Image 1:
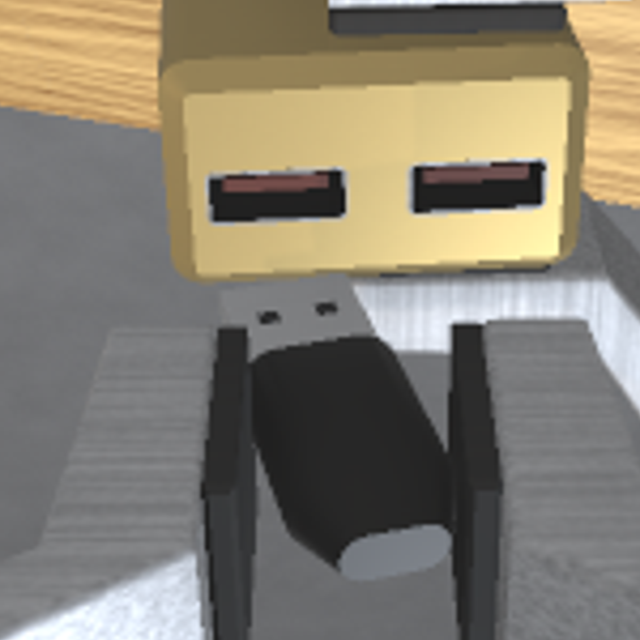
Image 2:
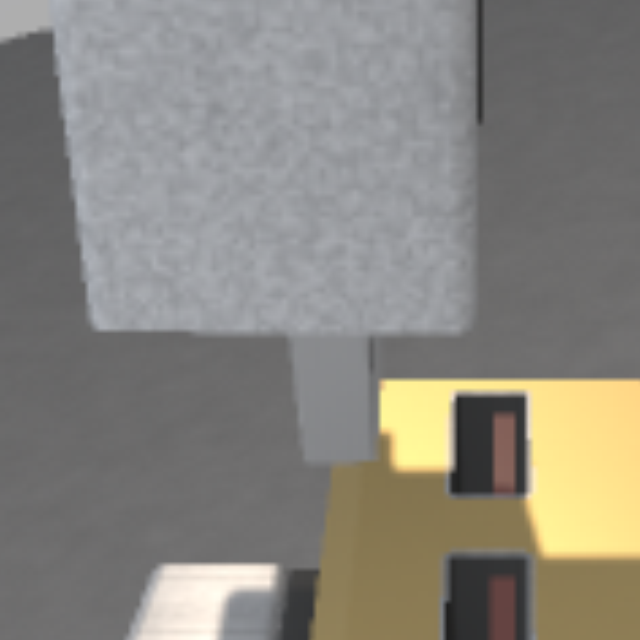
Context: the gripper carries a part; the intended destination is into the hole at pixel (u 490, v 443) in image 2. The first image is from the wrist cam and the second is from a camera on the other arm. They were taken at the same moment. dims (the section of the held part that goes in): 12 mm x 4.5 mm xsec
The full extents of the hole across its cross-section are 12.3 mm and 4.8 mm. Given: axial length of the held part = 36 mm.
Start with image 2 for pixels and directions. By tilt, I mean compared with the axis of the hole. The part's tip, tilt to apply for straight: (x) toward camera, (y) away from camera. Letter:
x
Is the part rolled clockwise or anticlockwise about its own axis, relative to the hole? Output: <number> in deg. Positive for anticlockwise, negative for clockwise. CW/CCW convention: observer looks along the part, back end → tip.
0
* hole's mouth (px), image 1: x=277, y=196
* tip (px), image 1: x=283, y=300
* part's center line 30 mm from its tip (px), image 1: x=373, y=503
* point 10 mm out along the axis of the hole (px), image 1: x=282, y=252
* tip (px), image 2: x=345, y=399
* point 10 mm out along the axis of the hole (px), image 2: x=489, y=305
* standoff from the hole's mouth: 3.3 mm
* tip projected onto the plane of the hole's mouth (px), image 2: x=348, y=443
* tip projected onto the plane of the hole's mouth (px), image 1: x=281, y=281
